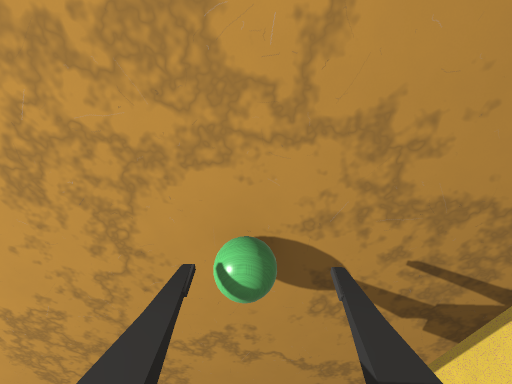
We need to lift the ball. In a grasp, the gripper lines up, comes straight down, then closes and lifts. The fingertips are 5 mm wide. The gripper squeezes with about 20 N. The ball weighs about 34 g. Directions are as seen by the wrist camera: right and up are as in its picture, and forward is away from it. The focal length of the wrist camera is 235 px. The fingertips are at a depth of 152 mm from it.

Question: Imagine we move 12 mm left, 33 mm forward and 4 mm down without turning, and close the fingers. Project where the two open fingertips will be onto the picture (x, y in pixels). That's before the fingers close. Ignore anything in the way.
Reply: [191, 258] and [302, 260]

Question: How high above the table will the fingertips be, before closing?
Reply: 16 mm

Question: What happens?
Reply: It's held firmly, and lifts cleanly.

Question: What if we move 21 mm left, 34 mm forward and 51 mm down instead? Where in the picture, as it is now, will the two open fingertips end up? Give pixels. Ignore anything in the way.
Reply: [180, 317] and [290, 320]

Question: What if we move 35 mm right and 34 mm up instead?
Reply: [250, 214] and [386, 216]

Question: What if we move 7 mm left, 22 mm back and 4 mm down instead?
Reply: [172, 285] and [329, 289]

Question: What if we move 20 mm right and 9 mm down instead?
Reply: [226, 279] and [362, 283]
